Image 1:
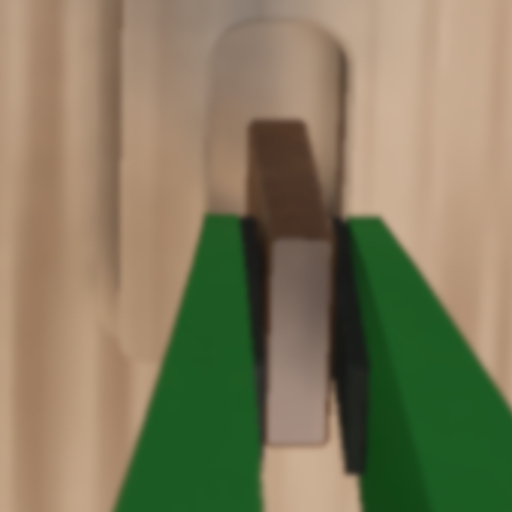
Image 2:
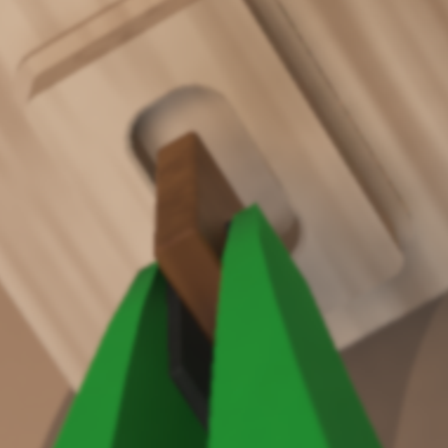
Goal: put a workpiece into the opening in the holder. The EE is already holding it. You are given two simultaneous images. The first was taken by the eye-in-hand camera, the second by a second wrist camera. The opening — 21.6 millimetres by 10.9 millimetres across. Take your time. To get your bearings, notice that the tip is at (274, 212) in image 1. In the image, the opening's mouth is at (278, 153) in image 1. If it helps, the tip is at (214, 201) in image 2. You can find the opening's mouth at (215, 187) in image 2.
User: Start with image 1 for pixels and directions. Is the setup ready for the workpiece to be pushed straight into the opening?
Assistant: Yes. It's lined up and straight, so slide it straight in.
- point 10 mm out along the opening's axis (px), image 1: (286, 194)
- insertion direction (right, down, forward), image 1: [-0.03, -0.22, 0.98]
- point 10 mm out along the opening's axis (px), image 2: (217, 223)
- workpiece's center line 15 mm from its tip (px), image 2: (217, 261)
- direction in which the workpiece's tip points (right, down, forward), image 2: [0.02, -0.26, 0.97]
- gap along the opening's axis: 9.0 mm
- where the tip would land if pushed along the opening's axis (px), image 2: (213, 170)
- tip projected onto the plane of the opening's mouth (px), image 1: (268, 174)
